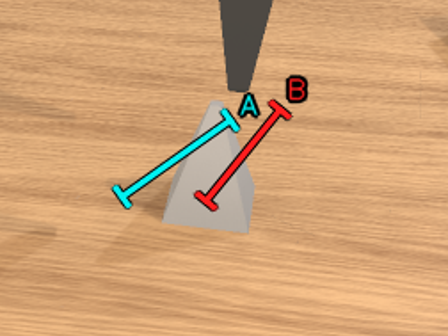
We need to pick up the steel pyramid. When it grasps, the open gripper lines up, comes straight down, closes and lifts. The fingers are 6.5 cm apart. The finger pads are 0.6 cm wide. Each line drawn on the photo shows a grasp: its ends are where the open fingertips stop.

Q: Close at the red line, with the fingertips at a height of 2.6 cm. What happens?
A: The fingers miss it, and close on air.
